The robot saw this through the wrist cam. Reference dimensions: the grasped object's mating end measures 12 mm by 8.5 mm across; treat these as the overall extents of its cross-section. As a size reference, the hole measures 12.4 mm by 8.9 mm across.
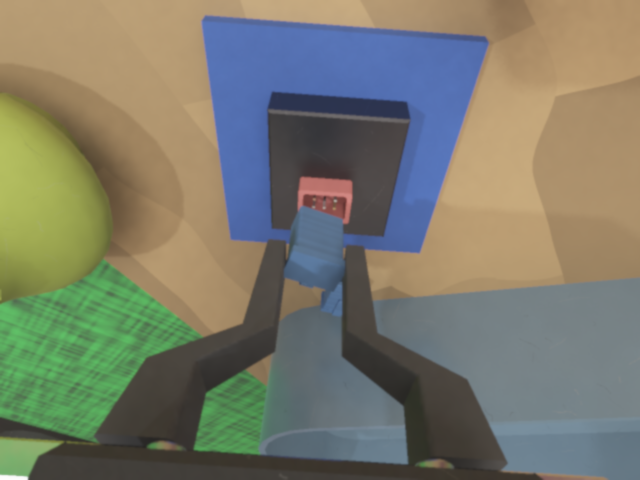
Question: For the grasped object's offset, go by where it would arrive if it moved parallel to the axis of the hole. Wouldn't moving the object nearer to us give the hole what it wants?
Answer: No
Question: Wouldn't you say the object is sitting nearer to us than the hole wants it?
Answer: Yes
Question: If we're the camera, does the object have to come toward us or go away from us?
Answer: away from us
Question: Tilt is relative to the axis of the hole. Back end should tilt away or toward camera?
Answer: away
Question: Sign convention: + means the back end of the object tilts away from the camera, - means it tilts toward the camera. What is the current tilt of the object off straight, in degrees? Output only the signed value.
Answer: -4.9
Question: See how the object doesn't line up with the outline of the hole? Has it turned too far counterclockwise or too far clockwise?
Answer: clockwise
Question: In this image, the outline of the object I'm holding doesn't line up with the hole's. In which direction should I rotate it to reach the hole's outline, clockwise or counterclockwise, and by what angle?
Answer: Counterclockwise, 18.2°.
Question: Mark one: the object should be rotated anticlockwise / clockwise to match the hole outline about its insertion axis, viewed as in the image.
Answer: anticlockwise
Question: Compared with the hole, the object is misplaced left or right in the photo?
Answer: Left
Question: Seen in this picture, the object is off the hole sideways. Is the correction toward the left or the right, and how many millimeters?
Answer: Toward the right, 1.7 mm
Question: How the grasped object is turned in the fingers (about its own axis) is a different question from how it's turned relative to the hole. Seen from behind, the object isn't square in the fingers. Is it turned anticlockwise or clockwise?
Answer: clockwise
